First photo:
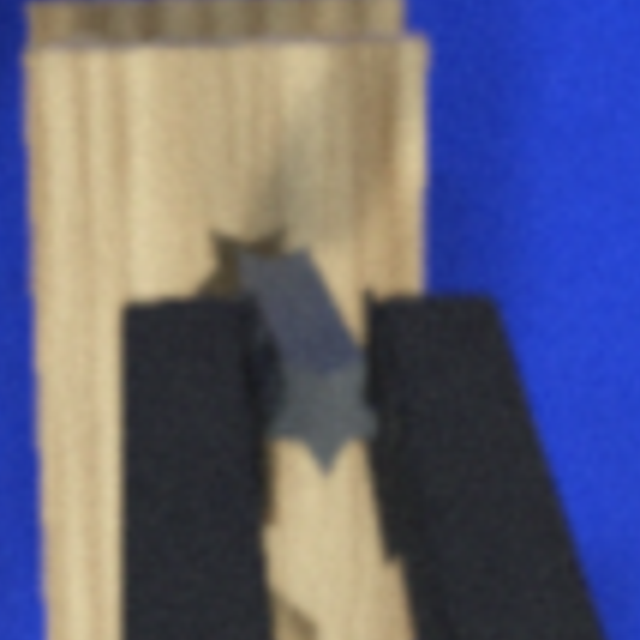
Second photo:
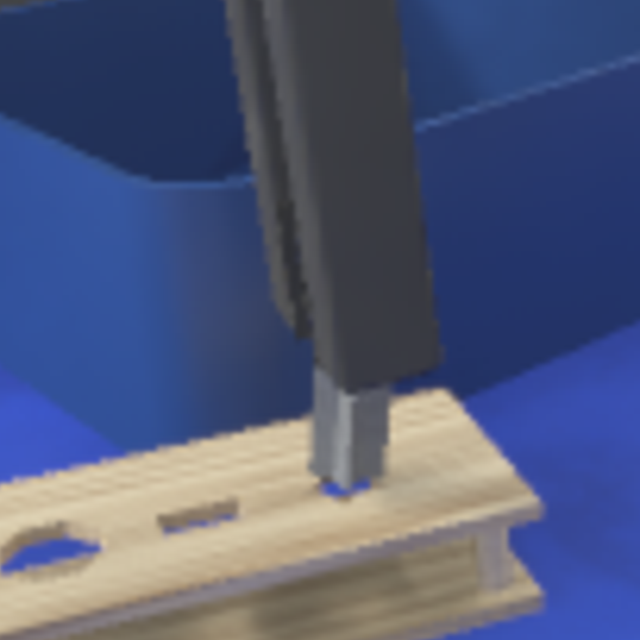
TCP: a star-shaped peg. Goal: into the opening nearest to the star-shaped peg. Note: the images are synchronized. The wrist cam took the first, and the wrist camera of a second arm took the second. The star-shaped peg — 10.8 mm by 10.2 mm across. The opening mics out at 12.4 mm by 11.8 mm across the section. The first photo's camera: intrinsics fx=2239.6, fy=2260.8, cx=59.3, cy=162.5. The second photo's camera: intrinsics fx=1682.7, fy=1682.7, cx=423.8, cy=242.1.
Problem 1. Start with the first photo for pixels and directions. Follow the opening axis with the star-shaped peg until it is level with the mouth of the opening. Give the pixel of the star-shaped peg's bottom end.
[270, 278]
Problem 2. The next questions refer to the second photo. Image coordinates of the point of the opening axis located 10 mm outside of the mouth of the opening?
[340, 421]
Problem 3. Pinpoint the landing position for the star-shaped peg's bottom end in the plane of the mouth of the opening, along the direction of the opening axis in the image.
[348, 489]
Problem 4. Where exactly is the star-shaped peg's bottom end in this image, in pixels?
[346, 470]
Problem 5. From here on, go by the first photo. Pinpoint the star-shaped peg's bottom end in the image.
[272, 292]
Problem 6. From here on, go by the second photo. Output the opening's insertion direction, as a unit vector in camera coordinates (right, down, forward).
[0.05, 0.92, 0.38]
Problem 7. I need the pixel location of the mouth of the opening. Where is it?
[345, 483]
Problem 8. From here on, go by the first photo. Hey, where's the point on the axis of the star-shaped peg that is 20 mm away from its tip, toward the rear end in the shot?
[301, 358]
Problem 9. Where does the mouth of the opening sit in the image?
[250, 277]
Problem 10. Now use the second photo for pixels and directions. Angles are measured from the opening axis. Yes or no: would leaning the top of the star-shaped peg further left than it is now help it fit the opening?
yes
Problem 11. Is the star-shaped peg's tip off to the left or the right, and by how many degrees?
The left, 7°
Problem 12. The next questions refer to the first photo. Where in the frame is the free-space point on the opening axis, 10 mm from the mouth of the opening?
[257, 320]
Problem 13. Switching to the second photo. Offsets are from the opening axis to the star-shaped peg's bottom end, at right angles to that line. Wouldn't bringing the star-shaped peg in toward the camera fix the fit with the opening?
No
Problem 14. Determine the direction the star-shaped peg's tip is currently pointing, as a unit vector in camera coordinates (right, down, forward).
[-0.08, 0.92, 0.38]
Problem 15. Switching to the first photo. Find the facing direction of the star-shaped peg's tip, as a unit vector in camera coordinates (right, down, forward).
[-0.03, -0.23, 0.97]
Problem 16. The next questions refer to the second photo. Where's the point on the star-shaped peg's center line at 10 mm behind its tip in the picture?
[351, 407]
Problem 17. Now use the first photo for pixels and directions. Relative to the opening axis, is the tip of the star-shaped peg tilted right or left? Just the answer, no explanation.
left
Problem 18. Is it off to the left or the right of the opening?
right
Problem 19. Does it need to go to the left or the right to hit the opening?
left
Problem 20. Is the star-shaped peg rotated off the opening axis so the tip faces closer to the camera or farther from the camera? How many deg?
7° farther
